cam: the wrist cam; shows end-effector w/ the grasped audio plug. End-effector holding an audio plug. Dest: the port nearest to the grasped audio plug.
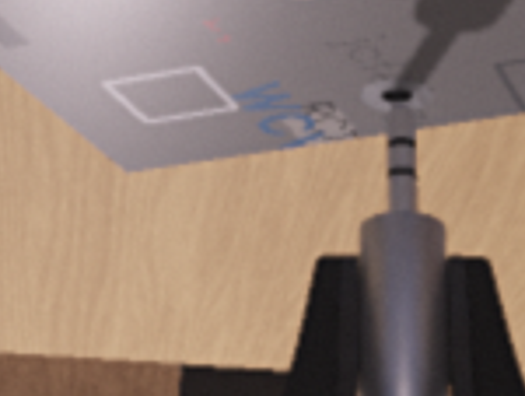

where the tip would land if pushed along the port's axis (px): [401, 95]
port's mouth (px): [396, 95]
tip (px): [401, 109]

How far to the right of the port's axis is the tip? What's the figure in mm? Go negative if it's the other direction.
0.5
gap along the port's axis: 1.8 mm

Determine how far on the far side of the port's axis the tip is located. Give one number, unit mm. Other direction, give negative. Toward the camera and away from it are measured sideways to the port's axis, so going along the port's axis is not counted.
-0.1
